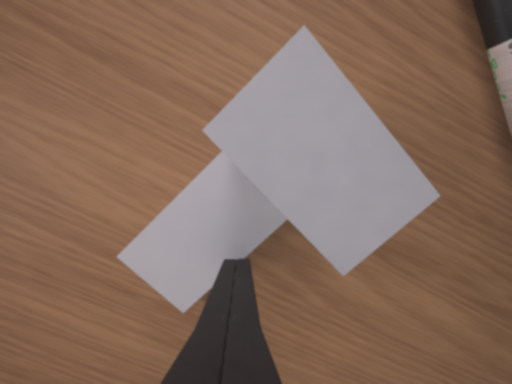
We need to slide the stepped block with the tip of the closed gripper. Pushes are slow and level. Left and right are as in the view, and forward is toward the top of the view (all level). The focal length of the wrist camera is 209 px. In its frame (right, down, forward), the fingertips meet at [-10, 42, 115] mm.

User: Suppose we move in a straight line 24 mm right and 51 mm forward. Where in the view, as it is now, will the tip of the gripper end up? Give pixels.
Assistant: [282, 174]

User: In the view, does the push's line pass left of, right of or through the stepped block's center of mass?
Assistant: Right of it

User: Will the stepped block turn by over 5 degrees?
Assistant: Yes.

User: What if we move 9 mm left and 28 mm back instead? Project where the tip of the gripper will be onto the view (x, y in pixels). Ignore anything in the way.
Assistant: [223, 312]

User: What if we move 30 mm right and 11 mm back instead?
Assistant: [290, 285]
